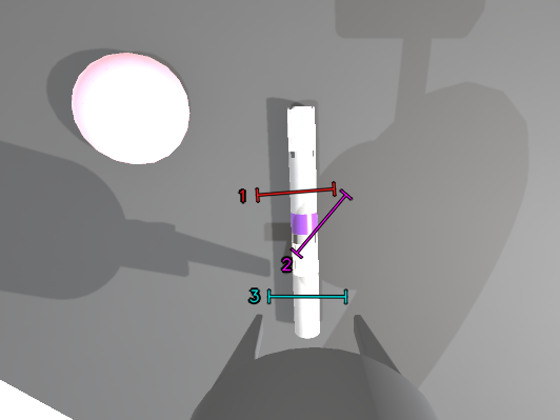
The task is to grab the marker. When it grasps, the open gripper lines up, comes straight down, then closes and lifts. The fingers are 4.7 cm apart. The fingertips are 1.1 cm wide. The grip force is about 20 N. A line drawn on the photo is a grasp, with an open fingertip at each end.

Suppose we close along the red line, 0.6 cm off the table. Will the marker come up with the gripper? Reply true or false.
true
